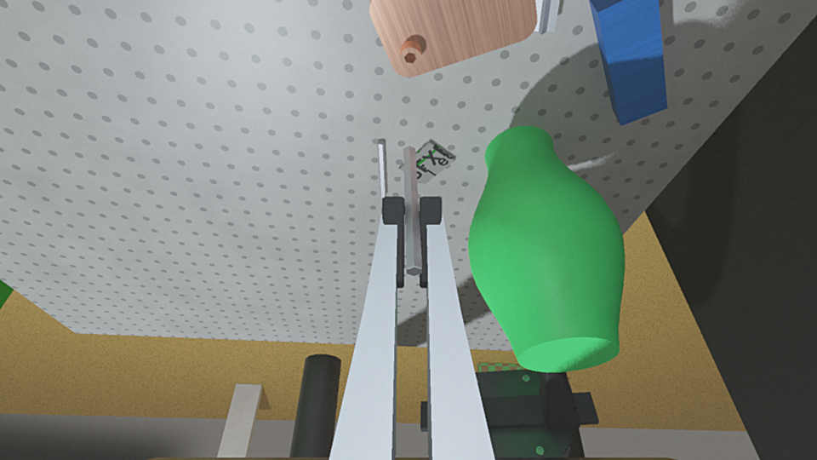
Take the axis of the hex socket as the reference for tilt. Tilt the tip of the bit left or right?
Right
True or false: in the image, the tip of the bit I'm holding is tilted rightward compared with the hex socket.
False
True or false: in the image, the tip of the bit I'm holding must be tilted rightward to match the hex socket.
True
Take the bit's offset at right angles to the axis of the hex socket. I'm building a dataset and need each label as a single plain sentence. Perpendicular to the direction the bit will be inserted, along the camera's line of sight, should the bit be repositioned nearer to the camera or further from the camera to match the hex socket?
It should be repositioned nearer to the camera.
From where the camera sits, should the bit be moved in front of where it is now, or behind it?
in front
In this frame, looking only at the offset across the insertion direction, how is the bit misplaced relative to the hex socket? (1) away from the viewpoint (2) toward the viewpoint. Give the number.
1
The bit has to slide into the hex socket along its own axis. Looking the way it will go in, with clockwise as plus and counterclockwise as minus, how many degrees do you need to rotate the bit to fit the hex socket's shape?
-20°
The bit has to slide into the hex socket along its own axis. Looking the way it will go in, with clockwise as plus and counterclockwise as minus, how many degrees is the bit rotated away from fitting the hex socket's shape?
+20°
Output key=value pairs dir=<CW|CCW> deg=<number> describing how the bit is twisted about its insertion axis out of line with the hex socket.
dir=CW deg=20
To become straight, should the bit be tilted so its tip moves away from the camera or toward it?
It should be tilted so its tip moves toward the camera.
